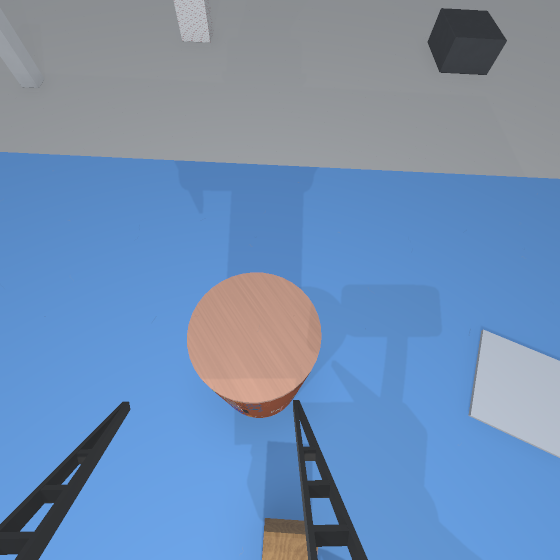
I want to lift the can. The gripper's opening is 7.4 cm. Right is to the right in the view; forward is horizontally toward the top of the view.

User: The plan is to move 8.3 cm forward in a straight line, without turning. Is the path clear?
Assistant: No.
